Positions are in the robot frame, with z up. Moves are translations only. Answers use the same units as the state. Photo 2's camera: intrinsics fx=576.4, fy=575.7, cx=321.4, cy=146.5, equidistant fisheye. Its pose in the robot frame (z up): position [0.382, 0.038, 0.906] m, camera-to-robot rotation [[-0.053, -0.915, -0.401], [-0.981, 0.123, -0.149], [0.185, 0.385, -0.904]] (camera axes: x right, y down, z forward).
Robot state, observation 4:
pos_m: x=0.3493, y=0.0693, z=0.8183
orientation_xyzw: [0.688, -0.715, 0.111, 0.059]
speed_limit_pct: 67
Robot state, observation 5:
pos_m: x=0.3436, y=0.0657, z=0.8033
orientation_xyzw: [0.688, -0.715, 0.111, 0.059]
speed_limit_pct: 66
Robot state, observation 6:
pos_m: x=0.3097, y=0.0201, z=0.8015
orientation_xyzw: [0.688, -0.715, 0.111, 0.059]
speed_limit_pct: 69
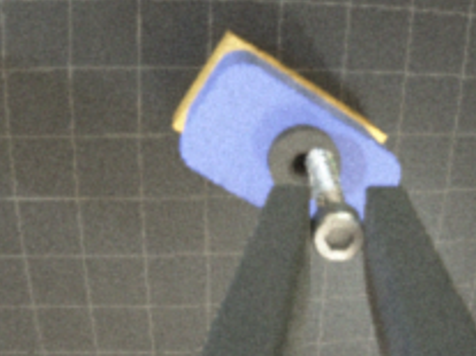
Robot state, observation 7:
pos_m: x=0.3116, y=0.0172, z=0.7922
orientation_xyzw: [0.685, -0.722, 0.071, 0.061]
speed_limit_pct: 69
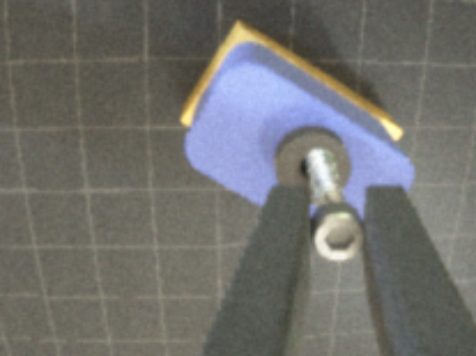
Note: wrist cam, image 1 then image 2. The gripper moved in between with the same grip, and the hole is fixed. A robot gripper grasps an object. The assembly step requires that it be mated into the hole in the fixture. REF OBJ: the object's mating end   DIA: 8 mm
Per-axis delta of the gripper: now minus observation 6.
x=0.0019, y=-0.0029, z=-0.0093

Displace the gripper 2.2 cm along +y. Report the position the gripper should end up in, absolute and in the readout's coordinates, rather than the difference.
x=0.3116, y=0.0392, z=0.7922

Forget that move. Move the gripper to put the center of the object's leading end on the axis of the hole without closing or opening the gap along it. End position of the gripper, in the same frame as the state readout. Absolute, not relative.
x=0.2979, y=0.0173, z=0.7929
